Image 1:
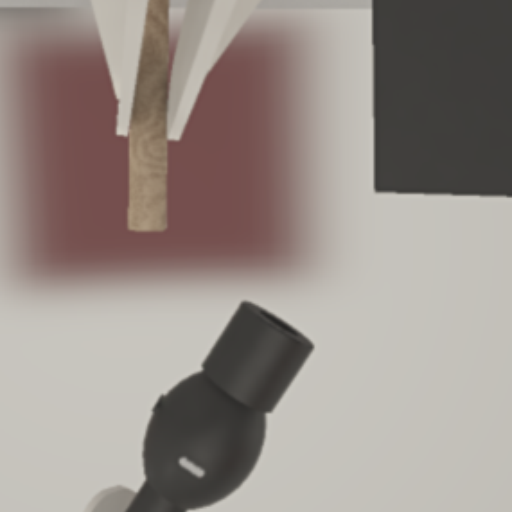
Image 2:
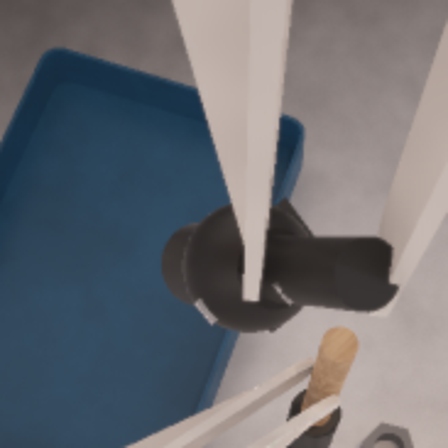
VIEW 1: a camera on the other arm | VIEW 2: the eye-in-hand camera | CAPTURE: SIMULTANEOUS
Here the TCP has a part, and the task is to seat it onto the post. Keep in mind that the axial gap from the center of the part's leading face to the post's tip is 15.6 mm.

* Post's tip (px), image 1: (147, 229)
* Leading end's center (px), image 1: (278, 322)
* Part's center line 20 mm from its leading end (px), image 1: (221, 411)
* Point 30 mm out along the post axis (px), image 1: (145, 371)
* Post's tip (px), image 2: (339, 344)
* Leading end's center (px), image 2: (200, 264)
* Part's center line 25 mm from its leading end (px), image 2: (246, 267)
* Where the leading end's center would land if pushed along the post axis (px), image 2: (201, 295)
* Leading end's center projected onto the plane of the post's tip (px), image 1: (281, 238)

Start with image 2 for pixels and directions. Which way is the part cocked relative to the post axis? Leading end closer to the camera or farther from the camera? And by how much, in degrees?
21° farther

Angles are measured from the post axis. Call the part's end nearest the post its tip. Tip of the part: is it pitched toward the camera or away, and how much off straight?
Away, 21°

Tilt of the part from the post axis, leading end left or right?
Left

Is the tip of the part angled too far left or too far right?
Too far left

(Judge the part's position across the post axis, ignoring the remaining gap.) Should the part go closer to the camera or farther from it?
Closer
